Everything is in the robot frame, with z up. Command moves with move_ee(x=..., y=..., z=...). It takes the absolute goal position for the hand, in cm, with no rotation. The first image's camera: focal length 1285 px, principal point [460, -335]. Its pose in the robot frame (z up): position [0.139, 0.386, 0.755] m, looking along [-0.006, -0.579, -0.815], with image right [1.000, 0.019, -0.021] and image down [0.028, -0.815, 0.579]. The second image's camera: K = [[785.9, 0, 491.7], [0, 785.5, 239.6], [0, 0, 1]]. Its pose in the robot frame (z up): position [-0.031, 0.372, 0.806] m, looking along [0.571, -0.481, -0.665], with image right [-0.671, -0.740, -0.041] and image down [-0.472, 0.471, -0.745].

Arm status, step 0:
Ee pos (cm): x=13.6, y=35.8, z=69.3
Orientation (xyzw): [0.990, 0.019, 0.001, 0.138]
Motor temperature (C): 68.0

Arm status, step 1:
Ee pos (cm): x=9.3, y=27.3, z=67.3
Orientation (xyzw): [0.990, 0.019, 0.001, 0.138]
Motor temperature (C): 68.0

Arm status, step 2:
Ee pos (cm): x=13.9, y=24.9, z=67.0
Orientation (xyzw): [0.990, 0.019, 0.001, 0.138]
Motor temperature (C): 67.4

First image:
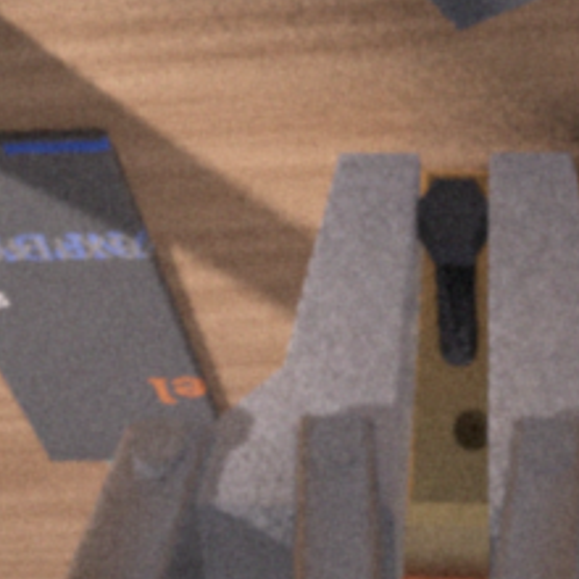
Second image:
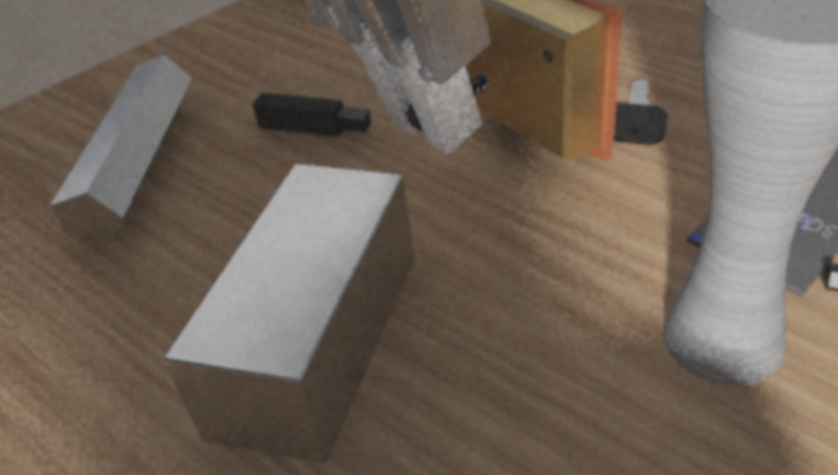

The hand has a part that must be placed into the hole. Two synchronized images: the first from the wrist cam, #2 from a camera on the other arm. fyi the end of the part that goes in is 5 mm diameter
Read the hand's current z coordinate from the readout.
67.0 cm
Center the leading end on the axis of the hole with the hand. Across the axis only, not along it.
move_ee(x=14.1, y=24.9, z=66.5)
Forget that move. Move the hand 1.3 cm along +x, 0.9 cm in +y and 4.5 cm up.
move_ee(x=15.2, y=25.8, z=71.5)
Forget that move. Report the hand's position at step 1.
x=9.3, y=27.3, z=67.3
